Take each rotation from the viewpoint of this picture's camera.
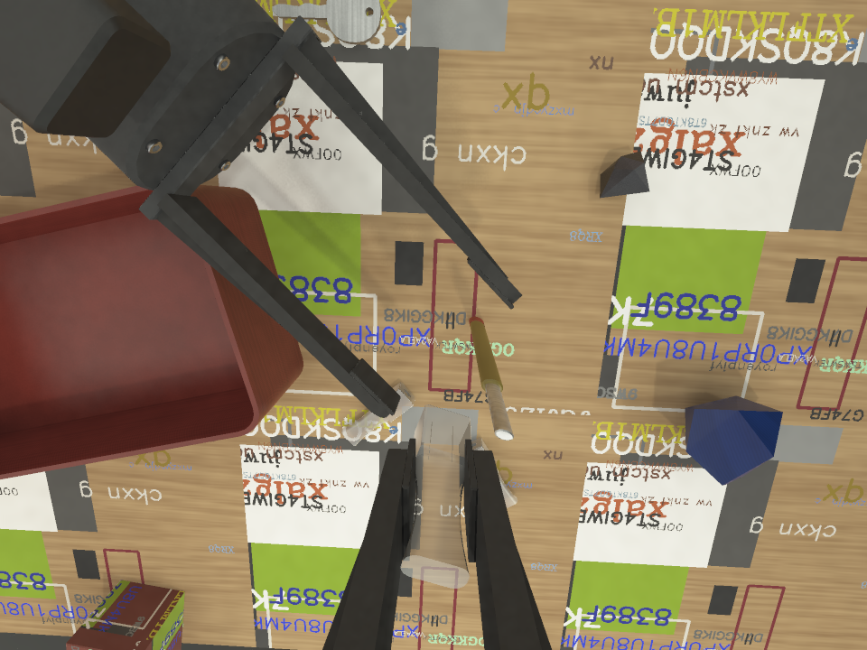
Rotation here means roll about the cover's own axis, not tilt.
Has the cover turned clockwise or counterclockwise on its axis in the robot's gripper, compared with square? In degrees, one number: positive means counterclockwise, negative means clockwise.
-19
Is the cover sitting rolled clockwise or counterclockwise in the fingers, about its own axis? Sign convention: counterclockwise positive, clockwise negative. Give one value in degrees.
-19
